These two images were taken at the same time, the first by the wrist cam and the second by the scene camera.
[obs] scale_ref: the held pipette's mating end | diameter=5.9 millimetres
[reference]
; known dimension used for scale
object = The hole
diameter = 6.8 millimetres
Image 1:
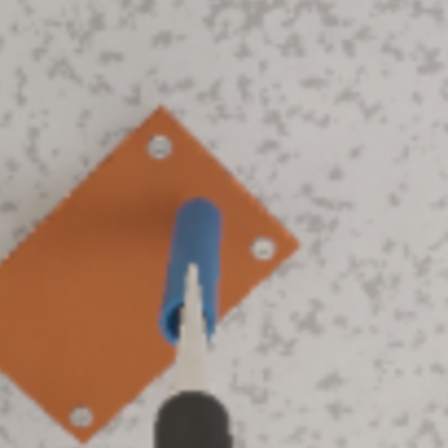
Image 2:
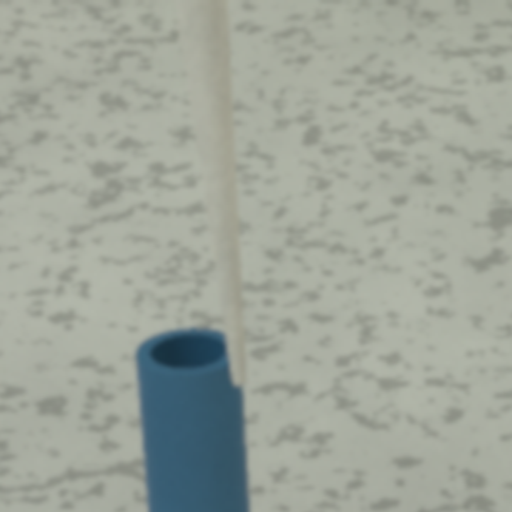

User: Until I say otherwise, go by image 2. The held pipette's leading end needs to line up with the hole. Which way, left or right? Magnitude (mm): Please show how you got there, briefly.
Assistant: Tip at (239, 382), hole at (188, 351)
Gap along the axis ≈ 1.3 mm
Pushed straight in, it lands at (240, 395)
Its miss has a component of 49.5 px right
Scale that way ≈ 11.6 px/mm
Offset = 49.5 / 11.6 = 4.3 mm
Answer: left, 4.3 mm
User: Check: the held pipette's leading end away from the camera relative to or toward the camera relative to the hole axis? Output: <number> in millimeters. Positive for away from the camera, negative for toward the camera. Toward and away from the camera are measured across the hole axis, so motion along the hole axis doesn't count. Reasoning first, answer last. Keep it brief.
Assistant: Image 2: tip at (239, 382), hole at (188, 351)
Image 1: tip at (192, 267), hole at (187, 322)
Let g be the gap along the axis, d the offset away from image 2's camera, and s the offset to the right in image 2
s ≈ 4.3 mm
In image 2 it looks -2.9 mm out along the axis: 0.9 g + 0.44 d = -2.9
In image 1 it looks -8.8 mm out along the axis: 0.37 g + 0.85 d - 0.38 s = -8.8
Solving: g = 1.1 mm, d = -8.9 mm
Answer: -8.9
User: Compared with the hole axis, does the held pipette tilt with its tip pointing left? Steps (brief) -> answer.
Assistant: Tip at (239, 382)
30 mm back along its center line: (205, 40)
If it were straight, that would be at (220, 39)
The difference has a component of 15.5 px left
At about 12.76 px/mm, that's 15.5 / 12.76 = 1.2 mm
Its rear end leans asin(1.2 / 30) = 2° that way, so its tip points right
Answer: no
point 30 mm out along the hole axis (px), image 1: (179, 400)
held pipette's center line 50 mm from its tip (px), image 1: (192, 406)
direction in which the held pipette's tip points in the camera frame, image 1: [-0.11, -0.28, 0.95]
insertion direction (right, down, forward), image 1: [-0.07, -0.26, 0.96]
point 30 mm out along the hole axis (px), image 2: (166, 19)
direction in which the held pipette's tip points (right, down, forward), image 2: [0.09, 0.83, 0.55]
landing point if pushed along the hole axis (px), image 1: (192, 264)
